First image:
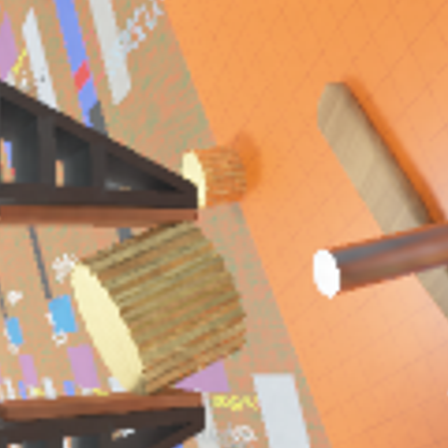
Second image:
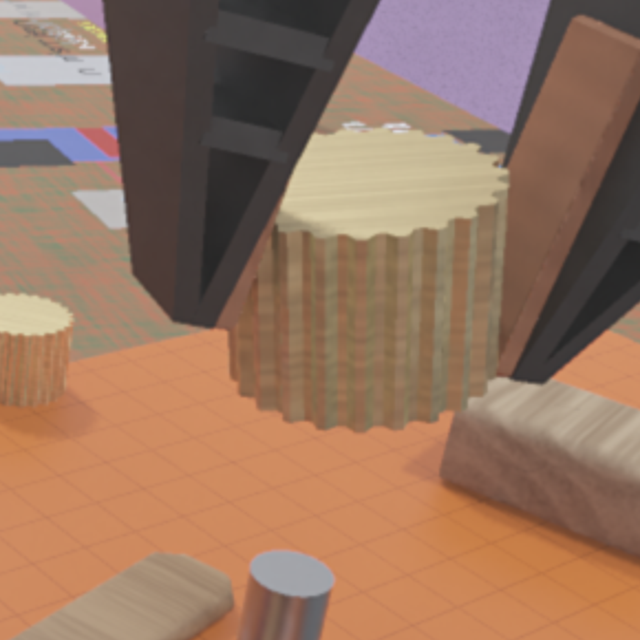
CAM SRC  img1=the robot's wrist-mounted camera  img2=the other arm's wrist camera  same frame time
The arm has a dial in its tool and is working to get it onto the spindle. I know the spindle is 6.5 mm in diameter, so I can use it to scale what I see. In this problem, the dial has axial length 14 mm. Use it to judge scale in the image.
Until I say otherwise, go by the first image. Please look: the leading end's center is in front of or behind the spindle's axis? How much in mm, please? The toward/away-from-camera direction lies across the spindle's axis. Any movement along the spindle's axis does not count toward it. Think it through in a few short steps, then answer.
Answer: The first image: leading end at [205, 284], spindle at [325, 273]
The second image: leading end at [360, 364], spindle at [291, 573]
Let g be the gap along the axis, d the offset away from the first image's camera, and s the offset downward in the first image
s ≈ -2.2 mm
In the first image it looks 15.2 mm out along the axis: 0.87 g + 0.49 d + 0.01 s = 15.2
In the second image it looks 1.8 mm across the axis (right is positive): -0.56 d - 0.83 s = 1.8
Solving: g = 17.5 mm, d = 0.0 mm
Answer: 0.0 mm
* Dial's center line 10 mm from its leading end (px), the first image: [137, 318]
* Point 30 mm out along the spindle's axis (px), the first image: [116, 324]
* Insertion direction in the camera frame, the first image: [0.88, -0.22, 0.42]
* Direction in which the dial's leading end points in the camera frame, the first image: [0.82, -0.42, 0.40]
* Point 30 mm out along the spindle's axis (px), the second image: [369, 198]
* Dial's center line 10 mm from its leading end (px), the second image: [361, 236]
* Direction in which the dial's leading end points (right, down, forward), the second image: [0.11, 0.83, 0.54]
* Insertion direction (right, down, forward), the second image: [-0.09, 0.87, 0.49]
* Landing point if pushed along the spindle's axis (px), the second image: [316, 569]
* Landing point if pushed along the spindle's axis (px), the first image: [321, 257]
